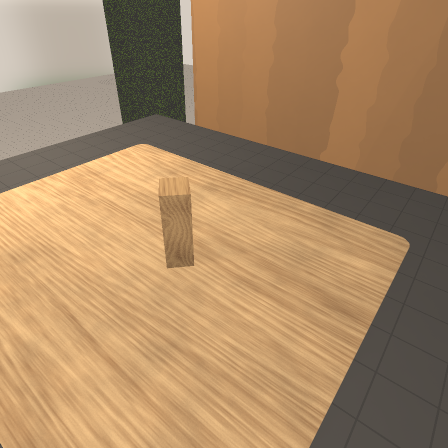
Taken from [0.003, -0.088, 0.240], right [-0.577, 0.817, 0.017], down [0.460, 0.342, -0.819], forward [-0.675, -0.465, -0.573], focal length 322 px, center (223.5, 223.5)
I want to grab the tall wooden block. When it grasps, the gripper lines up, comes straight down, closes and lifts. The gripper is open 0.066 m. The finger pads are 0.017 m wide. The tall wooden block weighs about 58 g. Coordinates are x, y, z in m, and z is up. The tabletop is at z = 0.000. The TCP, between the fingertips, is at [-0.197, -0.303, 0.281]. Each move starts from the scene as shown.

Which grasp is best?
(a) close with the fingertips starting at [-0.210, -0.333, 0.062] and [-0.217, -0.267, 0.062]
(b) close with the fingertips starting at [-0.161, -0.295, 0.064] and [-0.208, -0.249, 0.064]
(b)

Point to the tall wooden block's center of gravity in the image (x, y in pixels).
[177, 223]

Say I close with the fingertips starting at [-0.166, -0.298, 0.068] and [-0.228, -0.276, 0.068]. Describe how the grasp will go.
It's held firmly, and lifts cleanly.

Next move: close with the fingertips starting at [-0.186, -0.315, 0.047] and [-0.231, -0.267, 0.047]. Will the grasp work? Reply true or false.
true

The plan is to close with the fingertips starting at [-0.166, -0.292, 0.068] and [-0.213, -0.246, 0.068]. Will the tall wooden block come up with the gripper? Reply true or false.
true
